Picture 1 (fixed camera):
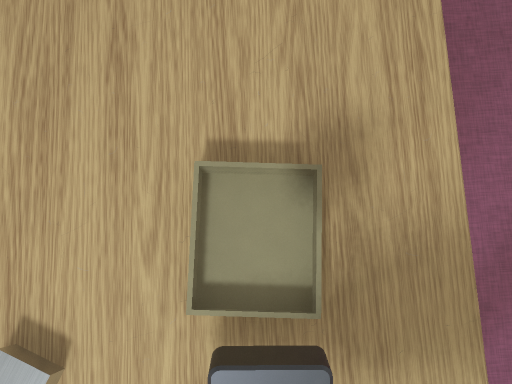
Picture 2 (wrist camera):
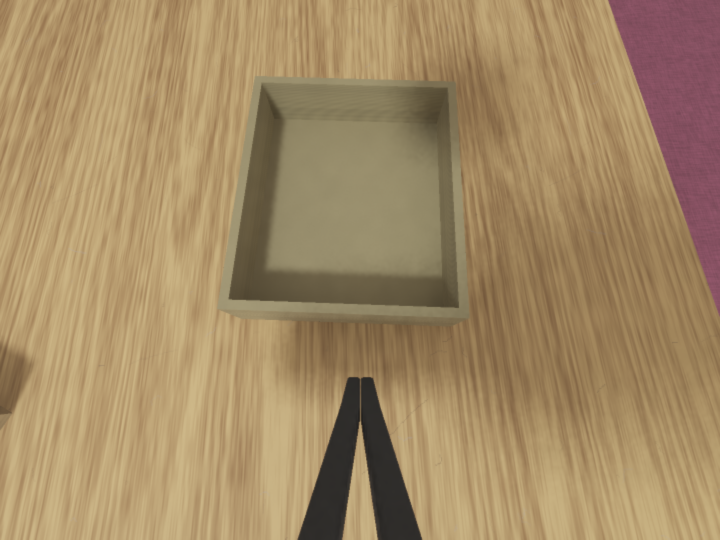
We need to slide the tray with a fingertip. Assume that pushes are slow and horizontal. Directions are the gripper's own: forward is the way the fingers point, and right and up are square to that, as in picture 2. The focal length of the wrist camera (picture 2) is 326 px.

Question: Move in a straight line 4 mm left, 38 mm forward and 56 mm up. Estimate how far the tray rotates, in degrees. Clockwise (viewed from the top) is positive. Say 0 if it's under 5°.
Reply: 0

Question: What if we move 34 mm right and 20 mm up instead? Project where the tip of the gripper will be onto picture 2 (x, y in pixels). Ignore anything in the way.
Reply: (445, 345)

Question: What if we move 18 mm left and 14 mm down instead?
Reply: (318, 412)

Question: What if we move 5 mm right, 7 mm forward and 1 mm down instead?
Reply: (370, 377)

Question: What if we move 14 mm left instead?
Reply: (327, 386)

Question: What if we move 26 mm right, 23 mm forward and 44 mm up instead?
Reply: (419, 270)
